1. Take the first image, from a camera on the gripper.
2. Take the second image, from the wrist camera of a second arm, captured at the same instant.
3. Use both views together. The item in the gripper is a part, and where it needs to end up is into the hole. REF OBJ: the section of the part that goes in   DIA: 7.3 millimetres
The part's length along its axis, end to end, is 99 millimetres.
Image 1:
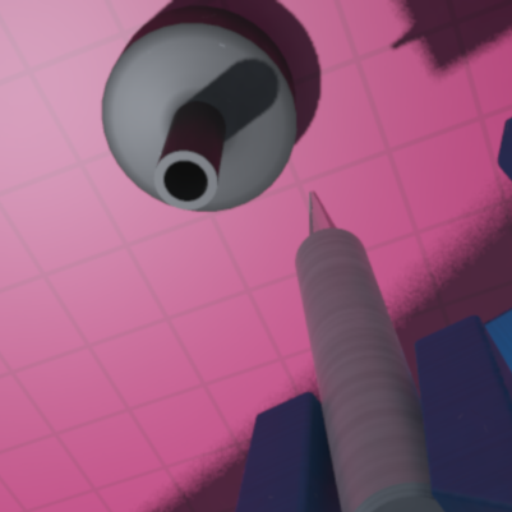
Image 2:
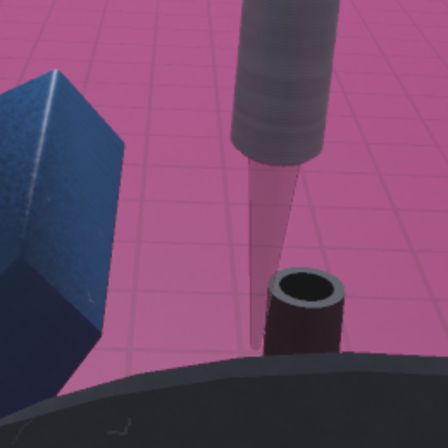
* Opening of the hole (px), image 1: (185, 181)
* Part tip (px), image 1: (312, 194)
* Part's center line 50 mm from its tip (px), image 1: (345, 311)
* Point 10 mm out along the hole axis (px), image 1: (180, 201)
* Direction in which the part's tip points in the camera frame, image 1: [-0.13, -0.50, 0.86]
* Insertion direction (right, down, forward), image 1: [-0.06, -0.54, 0.84]
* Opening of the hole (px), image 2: (306, 286)
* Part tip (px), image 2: (255, 347)
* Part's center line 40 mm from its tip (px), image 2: (282, 84)
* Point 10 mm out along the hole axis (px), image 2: (311, 229)
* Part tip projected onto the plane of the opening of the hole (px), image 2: (253, 371)
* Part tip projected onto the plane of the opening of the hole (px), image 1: (311, 186)
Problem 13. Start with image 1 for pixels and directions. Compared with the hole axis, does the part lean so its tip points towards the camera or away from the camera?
Away
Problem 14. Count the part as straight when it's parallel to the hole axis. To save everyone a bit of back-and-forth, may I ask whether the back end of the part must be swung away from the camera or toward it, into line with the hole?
Away
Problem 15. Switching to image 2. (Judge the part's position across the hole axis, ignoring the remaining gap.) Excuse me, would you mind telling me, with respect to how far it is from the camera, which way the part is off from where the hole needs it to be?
Too near the camera
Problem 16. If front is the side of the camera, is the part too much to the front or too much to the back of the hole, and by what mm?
Too much to the front, 24.4 mm.
